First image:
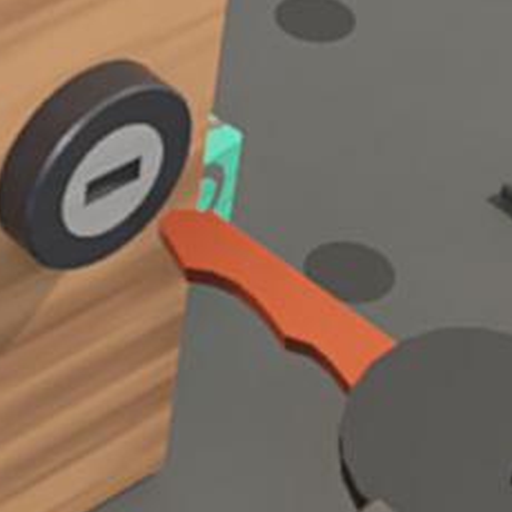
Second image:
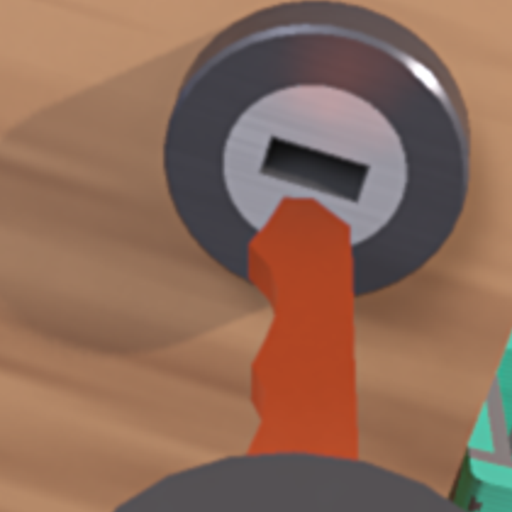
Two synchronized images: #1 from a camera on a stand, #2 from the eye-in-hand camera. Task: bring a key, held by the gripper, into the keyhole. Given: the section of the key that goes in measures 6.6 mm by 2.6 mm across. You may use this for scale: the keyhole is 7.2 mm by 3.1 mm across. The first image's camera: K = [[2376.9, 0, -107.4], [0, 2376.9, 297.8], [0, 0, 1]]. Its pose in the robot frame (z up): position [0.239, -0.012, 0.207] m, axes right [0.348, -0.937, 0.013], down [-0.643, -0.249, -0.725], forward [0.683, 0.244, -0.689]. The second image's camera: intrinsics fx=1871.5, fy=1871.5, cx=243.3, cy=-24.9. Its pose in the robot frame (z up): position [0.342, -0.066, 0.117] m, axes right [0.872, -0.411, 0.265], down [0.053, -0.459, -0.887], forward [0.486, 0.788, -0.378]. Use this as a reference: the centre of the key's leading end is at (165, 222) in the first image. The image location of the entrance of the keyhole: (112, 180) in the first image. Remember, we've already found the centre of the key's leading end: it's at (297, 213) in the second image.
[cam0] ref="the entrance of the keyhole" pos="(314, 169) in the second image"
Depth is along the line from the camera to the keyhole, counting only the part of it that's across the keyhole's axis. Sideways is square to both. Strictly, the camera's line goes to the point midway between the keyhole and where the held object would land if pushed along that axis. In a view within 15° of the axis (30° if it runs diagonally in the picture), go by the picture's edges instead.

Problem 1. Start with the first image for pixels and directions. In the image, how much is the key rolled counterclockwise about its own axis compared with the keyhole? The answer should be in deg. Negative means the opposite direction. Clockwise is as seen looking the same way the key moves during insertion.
14
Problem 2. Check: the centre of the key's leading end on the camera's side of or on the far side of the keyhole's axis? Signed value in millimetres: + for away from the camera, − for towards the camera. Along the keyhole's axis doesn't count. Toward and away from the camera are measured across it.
-1.0
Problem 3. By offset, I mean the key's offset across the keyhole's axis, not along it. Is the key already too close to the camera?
Yes
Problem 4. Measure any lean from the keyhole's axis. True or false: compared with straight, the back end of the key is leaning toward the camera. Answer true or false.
false
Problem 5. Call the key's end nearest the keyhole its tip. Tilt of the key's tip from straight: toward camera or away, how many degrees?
Toward, 8°
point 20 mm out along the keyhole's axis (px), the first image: (256, 296)
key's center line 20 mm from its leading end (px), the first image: (330, 343)
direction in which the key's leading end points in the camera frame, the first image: [-0.69, -0.56, 0.46]
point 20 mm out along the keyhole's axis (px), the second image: (285, 323)
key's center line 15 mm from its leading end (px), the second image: (296, 362)
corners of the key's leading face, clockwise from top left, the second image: (282, 196), (313, 197), (312, 230), (281, 229)
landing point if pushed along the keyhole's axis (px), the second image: (308, 157)
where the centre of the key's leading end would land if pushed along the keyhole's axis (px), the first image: (108, 177)
